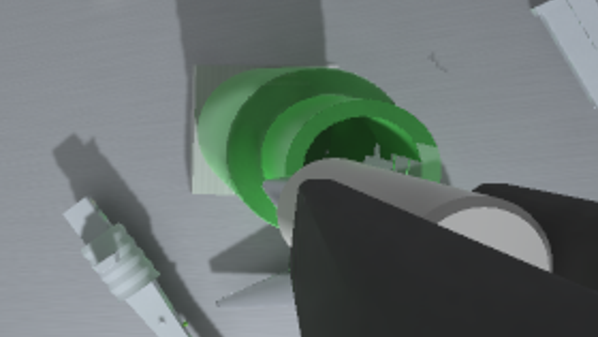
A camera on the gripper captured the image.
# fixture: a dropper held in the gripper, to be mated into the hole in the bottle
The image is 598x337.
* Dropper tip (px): (269, 185)
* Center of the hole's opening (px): (361, 170)
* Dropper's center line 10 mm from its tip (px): (291, 194)
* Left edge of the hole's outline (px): (302, 169)
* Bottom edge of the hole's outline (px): (358, 223)
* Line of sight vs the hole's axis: 14.6°
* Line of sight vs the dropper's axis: 20.2°
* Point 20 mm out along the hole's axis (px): (398, 185)
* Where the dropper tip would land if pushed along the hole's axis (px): (268, 185)
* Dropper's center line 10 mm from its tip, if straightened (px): (279, 193)
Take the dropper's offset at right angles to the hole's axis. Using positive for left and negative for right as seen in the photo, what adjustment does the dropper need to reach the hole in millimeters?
-14 mm
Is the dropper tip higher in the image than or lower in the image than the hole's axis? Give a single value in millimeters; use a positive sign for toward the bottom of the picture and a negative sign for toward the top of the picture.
3
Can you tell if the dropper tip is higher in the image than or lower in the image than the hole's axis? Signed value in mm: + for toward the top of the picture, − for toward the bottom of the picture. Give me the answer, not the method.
-3
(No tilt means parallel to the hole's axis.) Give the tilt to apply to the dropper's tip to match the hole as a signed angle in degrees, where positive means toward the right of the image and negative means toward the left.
+10.0°
